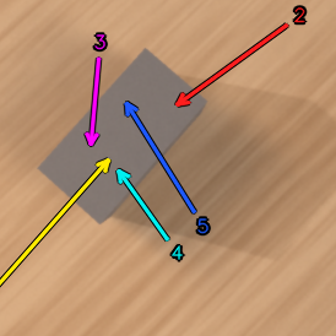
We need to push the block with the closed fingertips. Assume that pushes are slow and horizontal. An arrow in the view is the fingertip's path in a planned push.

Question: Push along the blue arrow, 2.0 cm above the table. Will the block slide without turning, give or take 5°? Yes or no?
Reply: No
